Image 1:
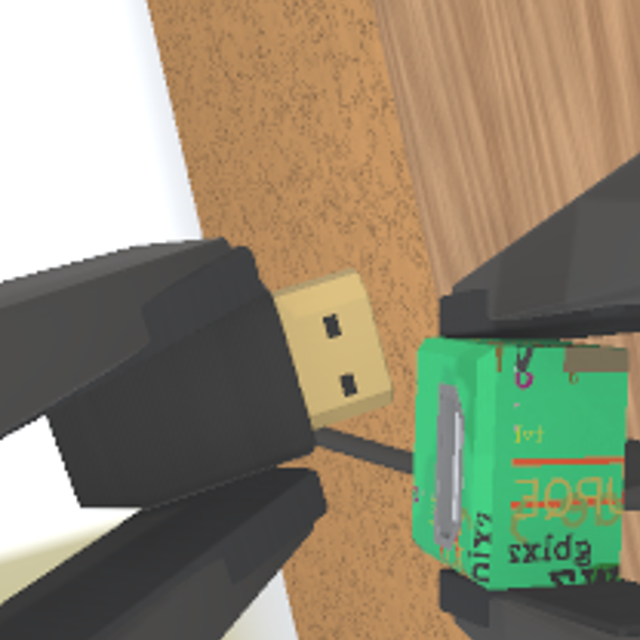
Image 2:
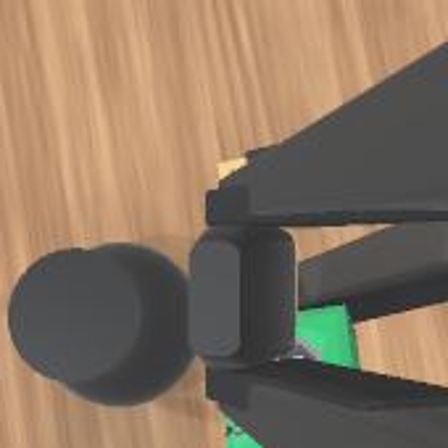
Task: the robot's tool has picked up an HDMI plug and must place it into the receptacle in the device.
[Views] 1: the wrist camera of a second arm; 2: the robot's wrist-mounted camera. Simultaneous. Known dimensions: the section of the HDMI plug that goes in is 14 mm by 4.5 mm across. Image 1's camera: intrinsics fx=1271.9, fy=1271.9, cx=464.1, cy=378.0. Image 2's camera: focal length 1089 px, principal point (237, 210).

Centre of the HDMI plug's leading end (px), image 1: (376, 337)
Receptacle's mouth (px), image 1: (449, 467)
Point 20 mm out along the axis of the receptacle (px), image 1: (257, 471)
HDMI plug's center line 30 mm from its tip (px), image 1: (76, 433)
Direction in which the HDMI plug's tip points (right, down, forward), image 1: [0.93, -0.31, 0.22]
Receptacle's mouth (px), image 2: (300, 392)
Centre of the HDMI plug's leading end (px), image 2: (283, 289)
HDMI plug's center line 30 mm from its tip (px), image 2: (218, 298)
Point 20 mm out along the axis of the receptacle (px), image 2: (275, 357)
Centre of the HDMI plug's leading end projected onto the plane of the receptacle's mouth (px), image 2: (293, 306)
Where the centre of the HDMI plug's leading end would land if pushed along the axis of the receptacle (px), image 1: (454, 338)

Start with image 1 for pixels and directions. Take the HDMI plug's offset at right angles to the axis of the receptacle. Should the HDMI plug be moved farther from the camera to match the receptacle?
Yes

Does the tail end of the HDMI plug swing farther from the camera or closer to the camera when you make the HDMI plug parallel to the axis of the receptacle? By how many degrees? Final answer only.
Closer, 9 deg

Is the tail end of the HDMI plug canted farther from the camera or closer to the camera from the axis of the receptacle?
Farther

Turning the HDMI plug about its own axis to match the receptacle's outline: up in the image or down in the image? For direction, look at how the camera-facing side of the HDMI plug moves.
Up

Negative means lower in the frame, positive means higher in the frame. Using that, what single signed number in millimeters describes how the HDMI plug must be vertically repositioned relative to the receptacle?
-13.2 mm
